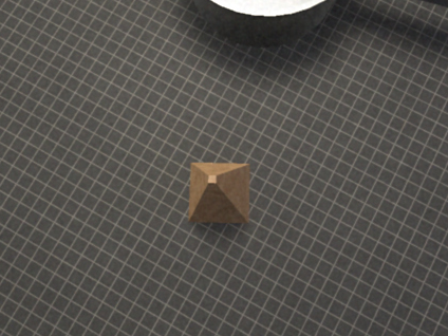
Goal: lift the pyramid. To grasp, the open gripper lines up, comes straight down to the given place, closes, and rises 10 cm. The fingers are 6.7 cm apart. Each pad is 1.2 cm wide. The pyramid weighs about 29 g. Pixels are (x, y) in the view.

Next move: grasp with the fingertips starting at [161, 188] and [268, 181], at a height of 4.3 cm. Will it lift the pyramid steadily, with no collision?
Yes
